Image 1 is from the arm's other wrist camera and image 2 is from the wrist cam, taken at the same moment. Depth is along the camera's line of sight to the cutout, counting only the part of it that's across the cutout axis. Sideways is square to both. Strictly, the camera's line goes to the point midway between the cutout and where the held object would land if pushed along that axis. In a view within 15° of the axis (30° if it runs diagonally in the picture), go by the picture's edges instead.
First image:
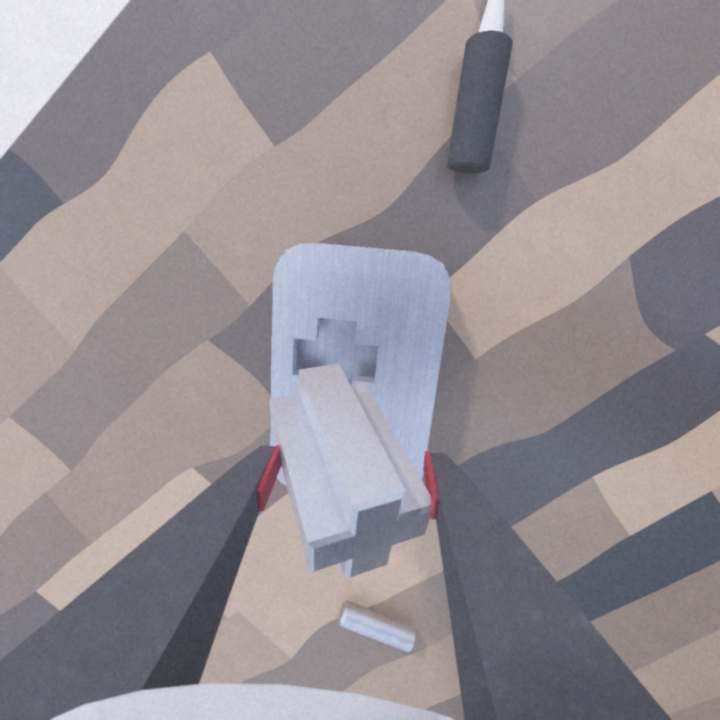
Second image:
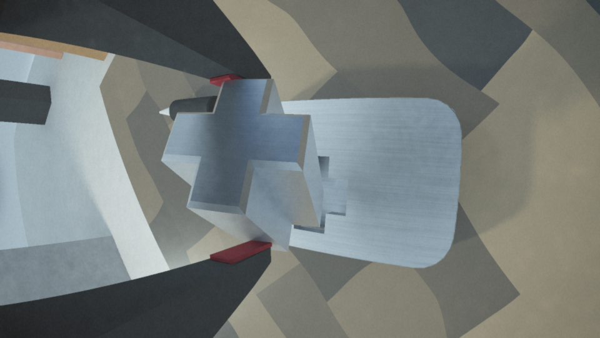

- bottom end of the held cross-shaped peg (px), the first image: [317, 402]
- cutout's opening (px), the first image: [334, 360]
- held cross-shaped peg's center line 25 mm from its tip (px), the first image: [339, 456]
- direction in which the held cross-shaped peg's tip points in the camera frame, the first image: [-0.35, -0.57, 0.74]
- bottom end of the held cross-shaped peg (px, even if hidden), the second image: [277, 206]
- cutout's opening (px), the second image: [311, 193]
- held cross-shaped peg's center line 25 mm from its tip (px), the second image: [260, 181]
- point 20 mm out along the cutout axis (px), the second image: [289, 197]
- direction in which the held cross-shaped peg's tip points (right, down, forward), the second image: [0.13, 0.40, 0.91]
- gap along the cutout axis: 35.9 mm
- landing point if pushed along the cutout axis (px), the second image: [318, 198]
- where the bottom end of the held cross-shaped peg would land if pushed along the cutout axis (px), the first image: [330, 369]
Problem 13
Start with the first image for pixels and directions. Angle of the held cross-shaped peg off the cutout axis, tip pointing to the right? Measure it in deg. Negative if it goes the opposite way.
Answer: -28.7
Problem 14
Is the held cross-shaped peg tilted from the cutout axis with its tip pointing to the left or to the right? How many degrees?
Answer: 28.7° left
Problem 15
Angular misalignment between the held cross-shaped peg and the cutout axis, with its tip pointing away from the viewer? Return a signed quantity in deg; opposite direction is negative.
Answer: -11.2
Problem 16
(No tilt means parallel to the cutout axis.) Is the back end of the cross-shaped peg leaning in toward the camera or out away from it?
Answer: away
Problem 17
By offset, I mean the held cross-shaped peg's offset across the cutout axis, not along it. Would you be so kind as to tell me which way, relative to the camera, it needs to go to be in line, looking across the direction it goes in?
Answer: Toward the camera
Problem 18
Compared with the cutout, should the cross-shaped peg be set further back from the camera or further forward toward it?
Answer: Further forward
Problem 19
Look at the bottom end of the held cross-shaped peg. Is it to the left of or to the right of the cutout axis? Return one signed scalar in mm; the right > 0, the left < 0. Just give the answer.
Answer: -0.4
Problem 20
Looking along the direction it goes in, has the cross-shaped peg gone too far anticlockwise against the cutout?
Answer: Yes
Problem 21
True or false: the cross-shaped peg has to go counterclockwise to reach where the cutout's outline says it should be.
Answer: False.
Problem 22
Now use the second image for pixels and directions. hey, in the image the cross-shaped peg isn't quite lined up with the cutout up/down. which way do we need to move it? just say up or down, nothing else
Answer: up
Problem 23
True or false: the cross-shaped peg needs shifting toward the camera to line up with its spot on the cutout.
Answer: False
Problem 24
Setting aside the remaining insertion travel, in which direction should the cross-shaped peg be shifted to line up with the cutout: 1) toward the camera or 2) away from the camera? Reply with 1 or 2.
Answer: 2
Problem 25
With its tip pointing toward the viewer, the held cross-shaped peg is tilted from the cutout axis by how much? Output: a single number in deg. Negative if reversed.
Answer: -24.6
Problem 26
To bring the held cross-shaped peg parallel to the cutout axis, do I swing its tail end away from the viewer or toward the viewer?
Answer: away
